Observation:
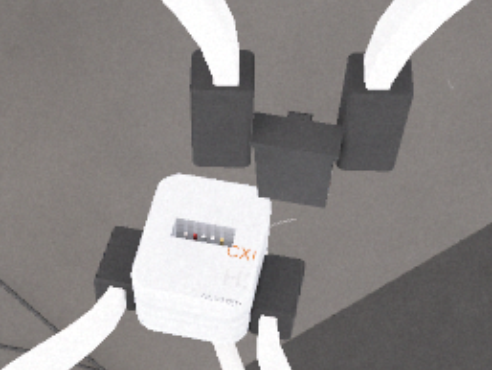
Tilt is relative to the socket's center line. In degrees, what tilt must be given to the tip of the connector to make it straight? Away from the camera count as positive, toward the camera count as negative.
-21°
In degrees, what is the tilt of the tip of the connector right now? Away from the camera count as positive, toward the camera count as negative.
+21°
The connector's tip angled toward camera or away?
away
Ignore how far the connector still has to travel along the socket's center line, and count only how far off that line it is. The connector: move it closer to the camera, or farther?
Farther
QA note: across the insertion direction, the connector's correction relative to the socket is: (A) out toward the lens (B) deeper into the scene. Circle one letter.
B
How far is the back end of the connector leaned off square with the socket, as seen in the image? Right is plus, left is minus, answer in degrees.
-3°
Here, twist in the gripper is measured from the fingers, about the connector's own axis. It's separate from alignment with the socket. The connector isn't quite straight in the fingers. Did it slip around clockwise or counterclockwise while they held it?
It slipped around clockwise, 9 degrees.
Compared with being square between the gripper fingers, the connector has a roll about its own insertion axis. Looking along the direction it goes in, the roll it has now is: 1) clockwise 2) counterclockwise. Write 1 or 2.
1
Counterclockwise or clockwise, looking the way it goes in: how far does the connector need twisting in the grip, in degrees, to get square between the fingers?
counterclockwise, 9 degrees
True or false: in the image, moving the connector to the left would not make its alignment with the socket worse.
True
